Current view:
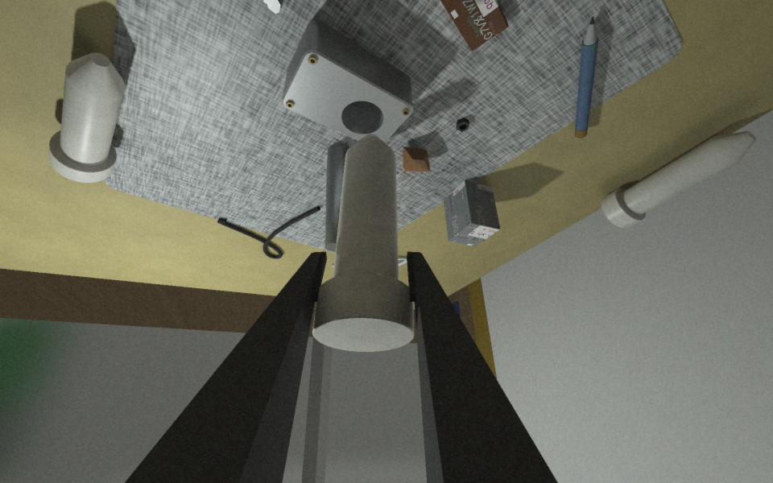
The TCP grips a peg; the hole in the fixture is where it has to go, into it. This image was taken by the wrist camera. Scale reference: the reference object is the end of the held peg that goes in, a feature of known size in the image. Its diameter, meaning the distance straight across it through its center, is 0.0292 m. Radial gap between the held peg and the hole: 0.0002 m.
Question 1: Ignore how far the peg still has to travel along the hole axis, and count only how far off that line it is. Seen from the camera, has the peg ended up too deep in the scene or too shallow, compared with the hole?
Too shallow
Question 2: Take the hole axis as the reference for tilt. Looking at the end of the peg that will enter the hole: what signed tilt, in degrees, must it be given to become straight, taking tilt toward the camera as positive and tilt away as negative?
7°
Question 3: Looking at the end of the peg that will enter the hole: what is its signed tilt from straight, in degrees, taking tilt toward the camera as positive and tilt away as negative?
-7°
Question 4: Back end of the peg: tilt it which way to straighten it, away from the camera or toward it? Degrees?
Away from the camera, 7°
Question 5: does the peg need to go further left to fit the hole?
yes
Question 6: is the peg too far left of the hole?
no
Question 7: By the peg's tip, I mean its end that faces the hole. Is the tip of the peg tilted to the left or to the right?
The tip is tilted to the right.
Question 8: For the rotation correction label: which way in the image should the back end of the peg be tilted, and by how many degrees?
Right, 2°
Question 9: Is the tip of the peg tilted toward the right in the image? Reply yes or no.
yes
